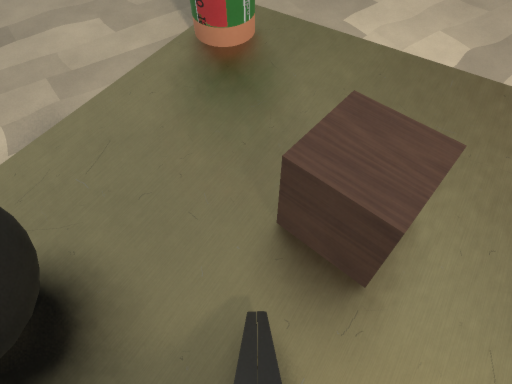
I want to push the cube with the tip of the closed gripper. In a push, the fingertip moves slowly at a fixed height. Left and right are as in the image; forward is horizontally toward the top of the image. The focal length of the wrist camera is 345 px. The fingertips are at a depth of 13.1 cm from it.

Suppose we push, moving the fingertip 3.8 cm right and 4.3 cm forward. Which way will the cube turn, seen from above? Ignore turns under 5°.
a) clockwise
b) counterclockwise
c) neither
c
